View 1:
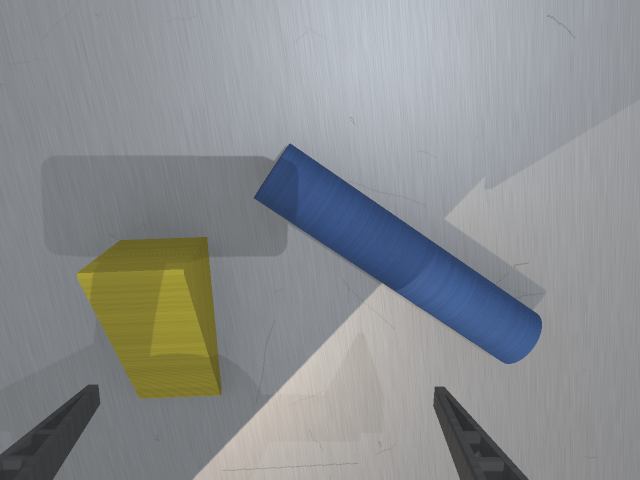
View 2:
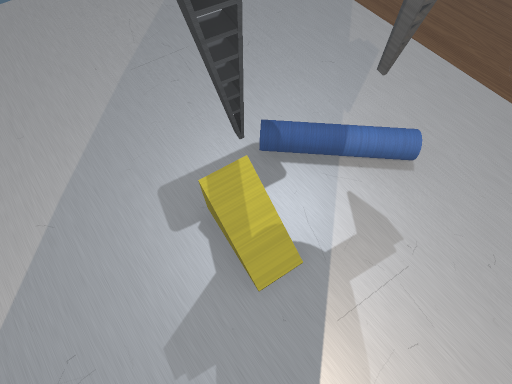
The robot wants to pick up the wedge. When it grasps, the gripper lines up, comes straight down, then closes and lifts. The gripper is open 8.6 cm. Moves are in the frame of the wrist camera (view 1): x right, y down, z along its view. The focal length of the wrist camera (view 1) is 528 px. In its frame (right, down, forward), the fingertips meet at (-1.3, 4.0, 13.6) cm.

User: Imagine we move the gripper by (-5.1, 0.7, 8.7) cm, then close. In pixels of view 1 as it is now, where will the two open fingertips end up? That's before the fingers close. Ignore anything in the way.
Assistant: (65, 350) and (270, 352)

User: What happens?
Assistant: It's held firmly, and lifts cleanly.

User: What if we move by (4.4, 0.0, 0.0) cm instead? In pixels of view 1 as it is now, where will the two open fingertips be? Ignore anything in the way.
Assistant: (271, 394) and (603, 396)

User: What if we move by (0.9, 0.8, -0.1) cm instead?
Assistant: (134, 424) and (470, 426)

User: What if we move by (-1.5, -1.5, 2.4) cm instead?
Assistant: (80, 322) and (366, 324)

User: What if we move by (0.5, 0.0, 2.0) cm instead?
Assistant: (144, 374) and (435, 376)

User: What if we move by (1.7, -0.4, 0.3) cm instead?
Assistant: (168, 377) and (494, 379)

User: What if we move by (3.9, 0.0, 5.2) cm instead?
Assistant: (271, 351) and (512, 353)

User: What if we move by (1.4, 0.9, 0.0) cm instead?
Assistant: (154, 429) and (488, 430)

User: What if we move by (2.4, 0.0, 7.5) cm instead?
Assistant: (239, 339) and (454, 340)
